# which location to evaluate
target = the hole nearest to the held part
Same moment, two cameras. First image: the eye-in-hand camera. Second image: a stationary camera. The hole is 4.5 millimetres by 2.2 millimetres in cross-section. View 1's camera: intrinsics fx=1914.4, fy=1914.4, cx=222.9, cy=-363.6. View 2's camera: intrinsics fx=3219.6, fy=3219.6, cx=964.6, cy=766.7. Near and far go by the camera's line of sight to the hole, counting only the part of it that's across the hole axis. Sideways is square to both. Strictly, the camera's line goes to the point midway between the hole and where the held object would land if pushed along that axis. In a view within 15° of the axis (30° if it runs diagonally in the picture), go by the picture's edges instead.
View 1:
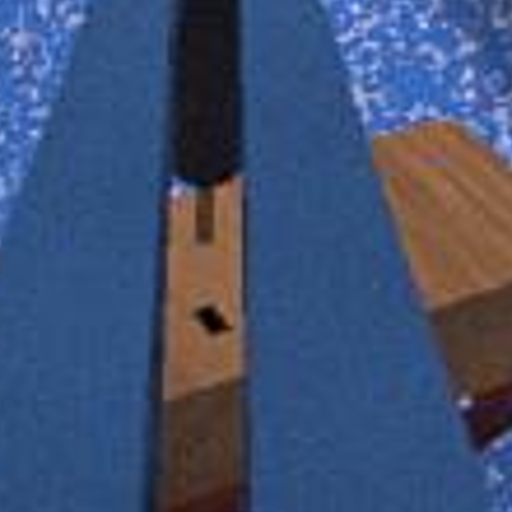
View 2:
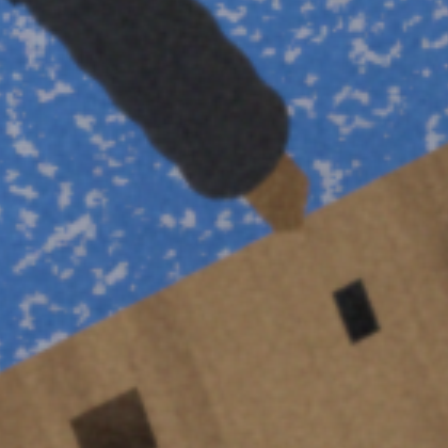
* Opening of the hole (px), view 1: [211, 320]
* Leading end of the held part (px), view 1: [204, 233]
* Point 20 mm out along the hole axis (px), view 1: [211, 159]
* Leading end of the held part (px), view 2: [295, 208]
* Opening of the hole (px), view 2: [356, 311]
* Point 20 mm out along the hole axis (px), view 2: [231, 183]
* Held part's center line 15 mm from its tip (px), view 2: [193, 93]
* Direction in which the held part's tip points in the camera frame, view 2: [0.25, 0.34, 0.91]
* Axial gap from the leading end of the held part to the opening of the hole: 12.3 mm
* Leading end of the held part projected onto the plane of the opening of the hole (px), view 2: [368, 285]
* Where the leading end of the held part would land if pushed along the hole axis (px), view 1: [205, 332]

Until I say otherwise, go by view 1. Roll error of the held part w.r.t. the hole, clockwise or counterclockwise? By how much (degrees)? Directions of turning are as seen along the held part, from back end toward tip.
27° clockwise

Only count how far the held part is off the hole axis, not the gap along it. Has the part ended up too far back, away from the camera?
No

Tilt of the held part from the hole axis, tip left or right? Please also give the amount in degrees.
1° left

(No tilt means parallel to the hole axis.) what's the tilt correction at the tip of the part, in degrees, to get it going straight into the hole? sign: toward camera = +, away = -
+3°

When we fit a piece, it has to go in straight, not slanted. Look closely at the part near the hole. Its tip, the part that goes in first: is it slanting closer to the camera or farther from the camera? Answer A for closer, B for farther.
B

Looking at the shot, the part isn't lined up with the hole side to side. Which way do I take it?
Right
